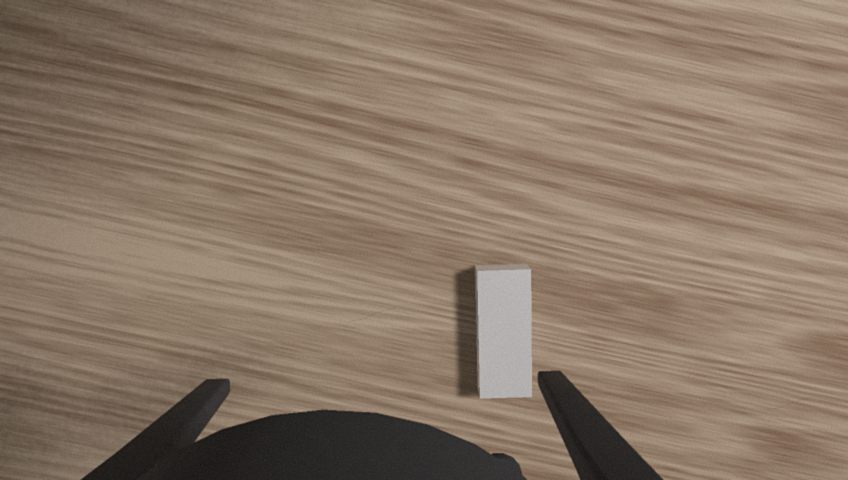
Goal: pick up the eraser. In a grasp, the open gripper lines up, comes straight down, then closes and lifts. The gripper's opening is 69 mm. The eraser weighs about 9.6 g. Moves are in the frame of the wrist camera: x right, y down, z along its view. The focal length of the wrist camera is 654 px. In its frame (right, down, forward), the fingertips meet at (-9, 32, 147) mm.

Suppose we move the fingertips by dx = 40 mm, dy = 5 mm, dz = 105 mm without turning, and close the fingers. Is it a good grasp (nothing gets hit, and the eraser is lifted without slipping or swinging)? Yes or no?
No

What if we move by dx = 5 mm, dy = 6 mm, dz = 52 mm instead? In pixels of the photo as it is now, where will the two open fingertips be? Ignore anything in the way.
(296, 366) and (524, 360)

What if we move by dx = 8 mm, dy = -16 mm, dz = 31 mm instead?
(294, 301) and (547, 295)

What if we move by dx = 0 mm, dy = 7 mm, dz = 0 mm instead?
(230, 418) and (538, 410)

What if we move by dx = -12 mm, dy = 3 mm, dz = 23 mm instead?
(210, 378) and (475, 372)

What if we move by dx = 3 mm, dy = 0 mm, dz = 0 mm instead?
(241, 385) and (549, 378)

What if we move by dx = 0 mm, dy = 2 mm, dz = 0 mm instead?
(230, 394) and (537, 386)

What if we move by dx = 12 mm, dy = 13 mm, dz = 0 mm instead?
(282, 445) and (590, 438)

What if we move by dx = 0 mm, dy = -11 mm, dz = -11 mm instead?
(214, 344) and (546, 336)
